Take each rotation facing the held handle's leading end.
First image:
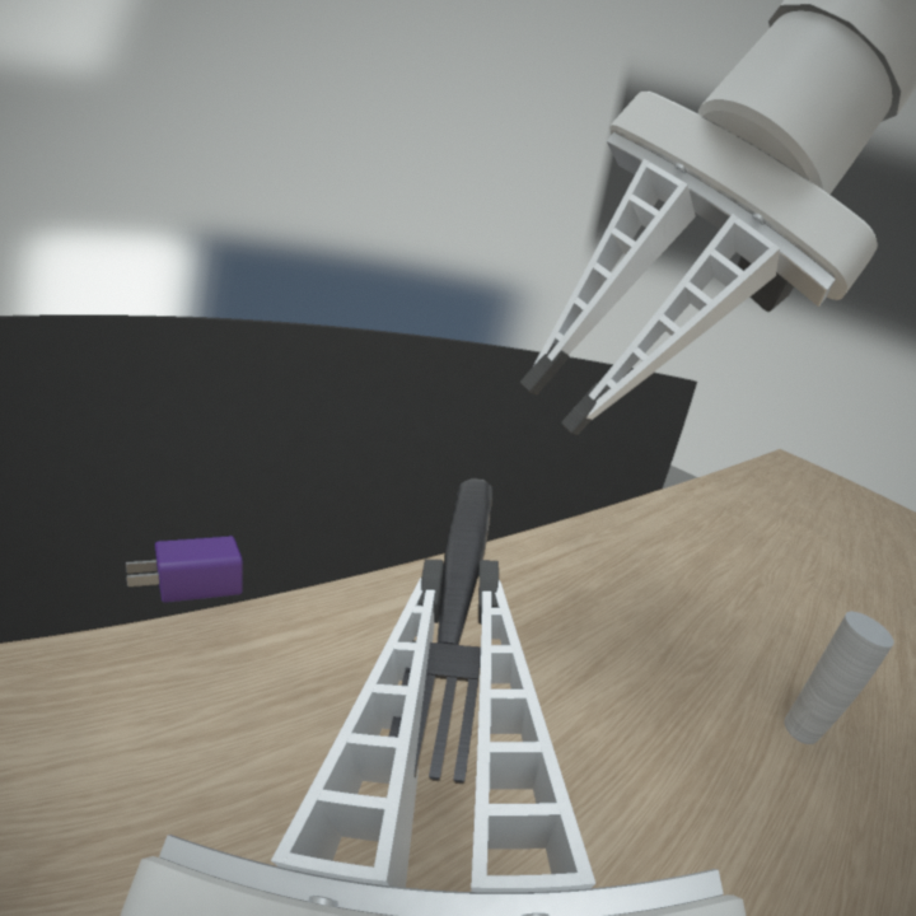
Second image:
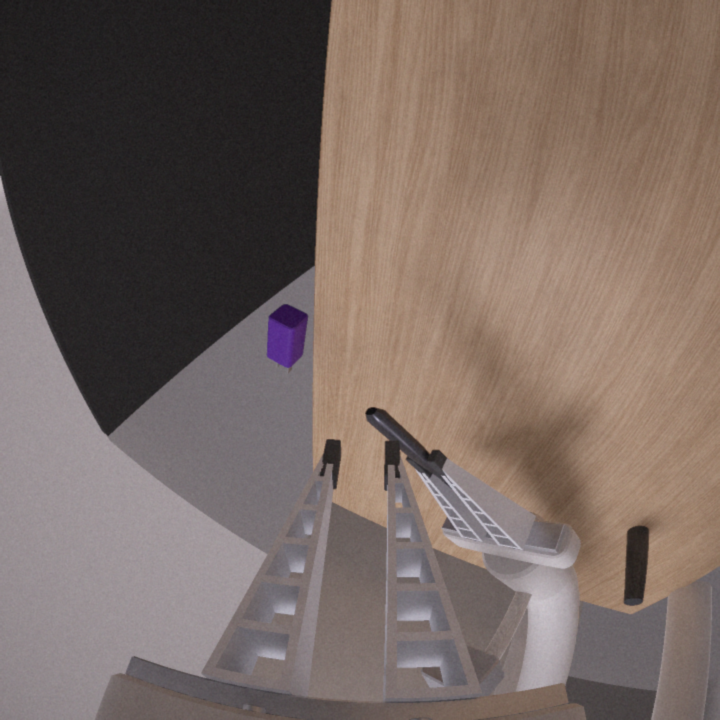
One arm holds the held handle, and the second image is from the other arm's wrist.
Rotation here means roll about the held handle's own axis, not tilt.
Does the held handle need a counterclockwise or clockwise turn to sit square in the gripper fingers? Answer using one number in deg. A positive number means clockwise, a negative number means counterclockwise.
0

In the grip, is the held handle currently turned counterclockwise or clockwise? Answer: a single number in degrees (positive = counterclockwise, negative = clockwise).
0
